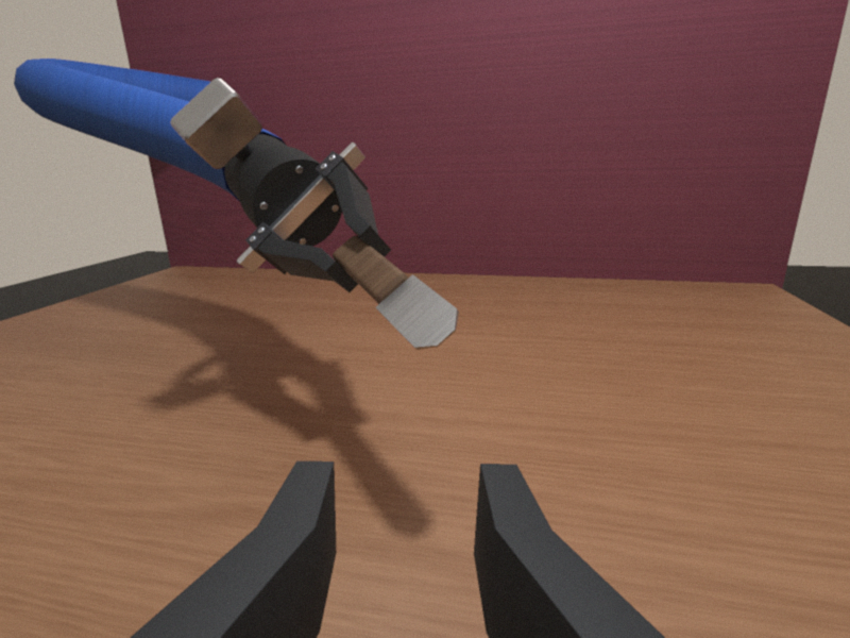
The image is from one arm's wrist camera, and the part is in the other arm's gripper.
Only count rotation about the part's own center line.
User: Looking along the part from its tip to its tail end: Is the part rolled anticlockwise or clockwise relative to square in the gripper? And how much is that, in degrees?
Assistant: Clockwise, 5.6°
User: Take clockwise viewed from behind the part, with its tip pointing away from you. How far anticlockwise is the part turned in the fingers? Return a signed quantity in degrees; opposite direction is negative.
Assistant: 5.6
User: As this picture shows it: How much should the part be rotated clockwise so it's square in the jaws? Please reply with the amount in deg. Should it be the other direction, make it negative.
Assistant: -5.6
